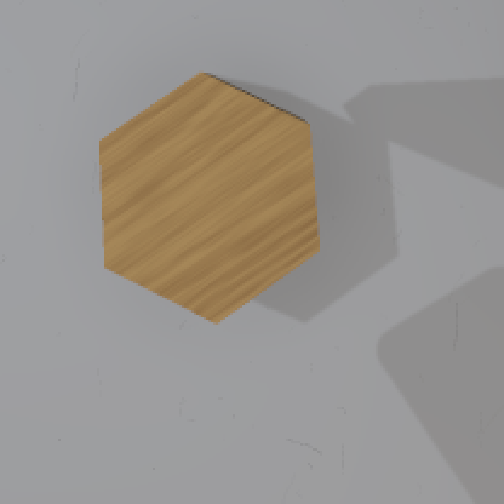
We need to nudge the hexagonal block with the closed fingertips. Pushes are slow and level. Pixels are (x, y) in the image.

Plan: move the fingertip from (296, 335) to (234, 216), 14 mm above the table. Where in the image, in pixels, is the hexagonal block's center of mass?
(213, 186)

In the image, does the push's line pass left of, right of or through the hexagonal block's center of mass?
Through it

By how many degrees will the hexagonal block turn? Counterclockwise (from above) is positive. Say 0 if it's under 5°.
0
